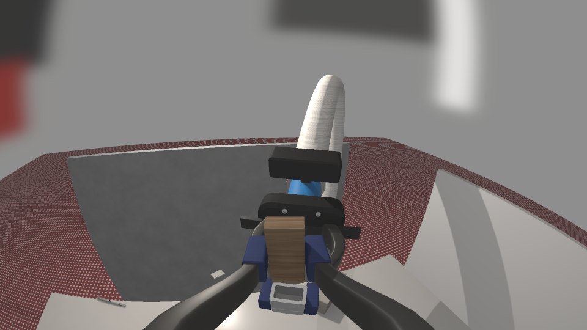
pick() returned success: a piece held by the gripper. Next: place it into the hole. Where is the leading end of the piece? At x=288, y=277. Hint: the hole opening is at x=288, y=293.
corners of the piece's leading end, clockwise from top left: x=273, y=271, x=304, y=271, x=304, y=282, x=272, y=282
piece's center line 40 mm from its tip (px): x=284, y=224
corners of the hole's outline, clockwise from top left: x=275, y=284, x=303, y=288, x=302, y=301, x=273, y=297
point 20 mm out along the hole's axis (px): x=288, y=281
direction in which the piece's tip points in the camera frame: [0.04, 0.90, 0.43]
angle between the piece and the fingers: 76 deg
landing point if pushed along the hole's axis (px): x=288, y=293
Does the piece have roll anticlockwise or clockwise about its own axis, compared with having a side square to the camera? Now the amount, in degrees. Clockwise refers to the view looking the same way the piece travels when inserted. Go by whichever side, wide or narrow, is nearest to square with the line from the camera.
clockwise, 6 deg
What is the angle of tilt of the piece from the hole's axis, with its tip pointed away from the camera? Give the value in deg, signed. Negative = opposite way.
-11
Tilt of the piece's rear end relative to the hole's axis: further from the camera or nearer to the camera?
further
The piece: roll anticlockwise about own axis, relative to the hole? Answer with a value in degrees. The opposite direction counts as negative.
+6
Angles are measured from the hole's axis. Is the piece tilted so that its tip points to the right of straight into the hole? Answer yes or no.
yes
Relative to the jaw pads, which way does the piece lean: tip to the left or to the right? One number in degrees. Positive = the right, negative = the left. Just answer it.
+3
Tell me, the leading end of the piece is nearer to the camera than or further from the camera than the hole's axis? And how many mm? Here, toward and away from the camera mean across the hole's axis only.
0.0 mm
